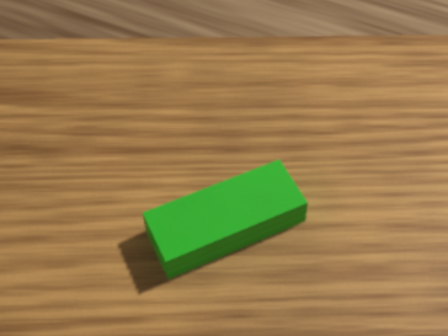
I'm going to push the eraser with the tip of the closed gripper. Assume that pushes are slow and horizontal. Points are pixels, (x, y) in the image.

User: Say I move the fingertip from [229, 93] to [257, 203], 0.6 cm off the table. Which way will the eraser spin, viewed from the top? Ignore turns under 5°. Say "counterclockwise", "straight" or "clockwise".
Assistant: clockwise
